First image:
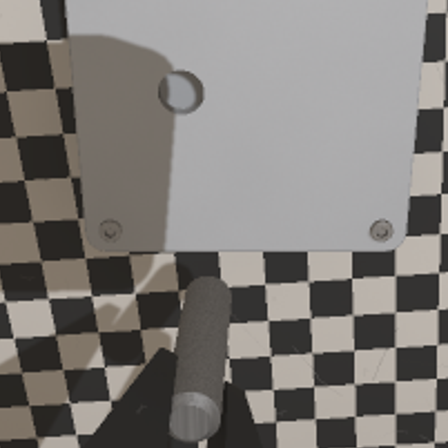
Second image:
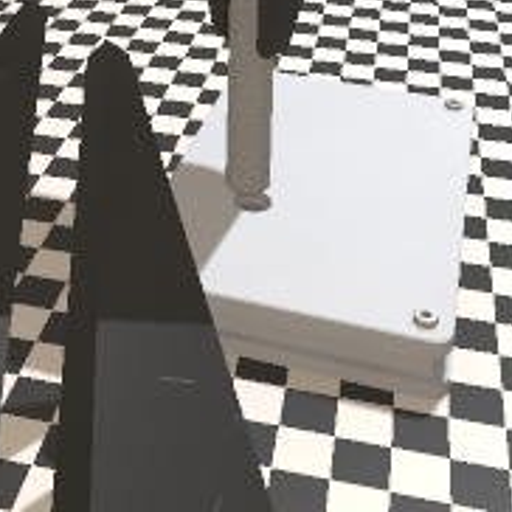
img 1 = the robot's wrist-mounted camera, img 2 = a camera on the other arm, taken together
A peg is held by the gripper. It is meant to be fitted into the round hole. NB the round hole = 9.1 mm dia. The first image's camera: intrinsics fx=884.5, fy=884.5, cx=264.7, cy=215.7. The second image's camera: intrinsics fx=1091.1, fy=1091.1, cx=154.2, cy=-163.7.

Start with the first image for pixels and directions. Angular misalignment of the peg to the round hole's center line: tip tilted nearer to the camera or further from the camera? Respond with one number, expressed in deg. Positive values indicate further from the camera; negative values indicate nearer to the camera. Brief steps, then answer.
If it were straight, the peg would be seen about 31° from end-on
It's seen about 27° from end-on
Its back end leans 31 - 27 = 4° nearer to the camera, so its tip points further from the camera
So: 4
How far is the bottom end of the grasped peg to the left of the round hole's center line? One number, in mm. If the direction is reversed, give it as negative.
-9.6
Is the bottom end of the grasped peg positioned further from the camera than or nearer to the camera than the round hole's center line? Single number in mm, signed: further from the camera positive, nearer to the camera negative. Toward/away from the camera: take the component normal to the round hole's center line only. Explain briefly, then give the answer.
The first image: tip at [208, 293], round hole at [181, 92]
The second image: tip at [247, 189], round hole at [252, 201]
Let g be the gap along the axis, d the offset away from the first image's camera, and s the offset to the right in the first image
s ≈ 9.6 mm
In the first image it looks 36.1 mm out along the axis: 0.32 g + 0.94 d - 0.08 s = 36.1
In the second image it looks 2.1 mm out along the axis: 0.86 g - 0.49 d - 0.17 s = 2.1
Solving: g = 22.4 mm, d = 31.6 mm
So: 31.6
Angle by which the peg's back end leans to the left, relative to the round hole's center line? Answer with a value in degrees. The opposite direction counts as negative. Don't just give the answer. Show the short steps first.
Tip at [208, 293]
30 mm back along its center line: [196, 378]
If it were straight, that would be at [202, 392]
The difference has a component of 7.7 px to the left
At about 6.3 px/mm, that's 7.7 / 6.3 = 1.2 mm
Its back end leans asin(1.2 / 30) = 2° that way, so its tip points to the right
So: 2
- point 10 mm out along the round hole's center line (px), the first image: [177, 109]
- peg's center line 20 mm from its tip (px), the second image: [250, 92]
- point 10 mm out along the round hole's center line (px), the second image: [254, 161]
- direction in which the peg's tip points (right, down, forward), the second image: [-0.02, 0.99, 0.13]
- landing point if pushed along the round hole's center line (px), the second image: [243, 289]
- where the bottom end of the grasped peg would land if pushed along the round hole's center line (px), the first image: [212, 238]
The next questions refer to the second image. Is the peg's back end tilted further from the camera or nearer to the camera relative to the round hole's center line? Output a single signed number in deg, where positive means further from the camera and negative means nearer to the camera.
5
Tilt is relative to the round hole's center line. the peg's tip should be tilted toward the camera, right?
no
